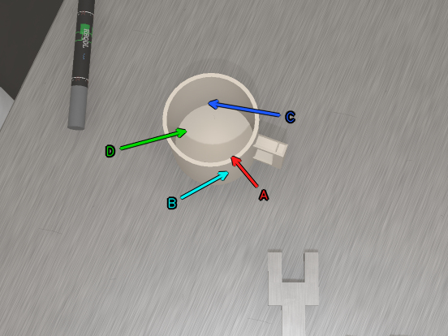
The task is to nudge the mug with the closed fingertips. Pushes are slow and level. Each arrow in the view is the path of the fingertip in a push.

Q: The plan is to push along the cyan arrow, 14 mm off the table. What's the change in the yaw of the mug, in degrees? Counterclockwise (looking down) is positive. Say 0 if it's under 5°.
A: 19
